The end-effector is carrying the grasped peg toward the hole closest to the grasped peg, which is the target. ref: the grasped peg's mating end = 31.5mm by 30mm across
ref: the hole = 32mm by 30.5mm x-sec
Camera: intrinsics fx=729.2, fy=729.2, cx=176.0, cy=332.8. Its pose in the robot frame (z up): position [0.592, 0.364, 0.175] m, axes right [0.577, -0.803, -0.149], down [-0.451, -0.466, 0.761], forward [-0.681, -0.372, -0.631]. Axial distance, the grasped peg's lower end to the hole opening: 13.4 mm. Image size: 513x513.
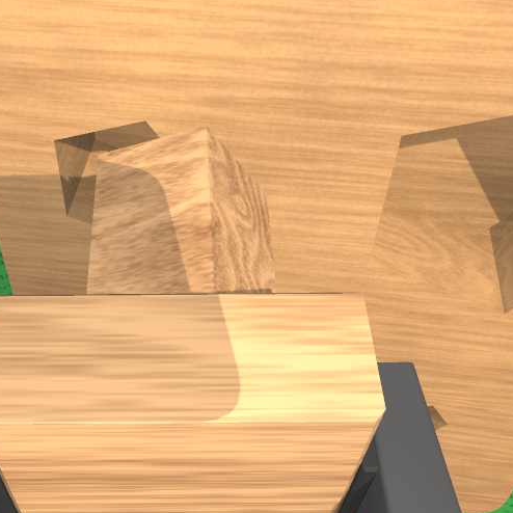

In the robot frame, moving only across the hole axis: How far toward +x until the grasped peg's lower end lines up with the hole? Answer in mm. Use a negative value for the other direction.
-16
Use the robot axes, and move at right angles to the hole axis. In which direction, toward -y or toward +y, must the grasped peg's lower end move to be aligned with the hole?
+y
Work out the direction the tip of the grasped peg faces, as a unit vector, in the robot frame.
[-0.03, 0.17, -0.99]
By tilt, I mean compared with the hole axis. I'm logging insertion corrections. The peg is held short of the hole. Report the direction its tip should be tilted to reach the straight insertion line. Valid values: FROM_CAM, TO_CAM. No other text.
FROM_CAM
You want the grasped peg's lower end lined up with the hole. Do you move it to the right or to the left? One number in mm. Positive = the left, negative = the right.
10
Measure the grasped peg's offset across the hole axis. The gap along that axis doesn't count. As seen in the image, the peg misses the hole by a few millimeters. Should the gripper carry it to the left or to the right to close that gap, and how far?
To the left, 10 mm
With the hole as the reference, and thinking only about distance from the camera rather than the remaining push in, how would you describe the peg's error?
Closer to the camera than the target
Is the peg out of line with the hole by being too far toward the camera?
Yes
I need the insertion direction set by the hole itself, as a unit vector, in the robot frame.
[0.00, 0.00, -1.00]
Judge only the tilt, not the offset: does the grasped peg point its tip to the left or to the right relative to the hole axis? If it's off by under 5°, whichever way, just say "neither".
left
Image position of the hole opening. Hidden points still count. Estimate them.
(124, 185)
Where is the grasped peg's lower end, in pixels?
(176, 195)
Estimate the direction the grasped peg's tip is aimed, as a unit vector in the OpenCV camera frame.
[-0.01, -0.82, 0.58]
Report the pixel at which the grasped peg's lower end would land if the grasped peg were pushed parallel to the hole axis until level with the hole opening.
(186, 151)
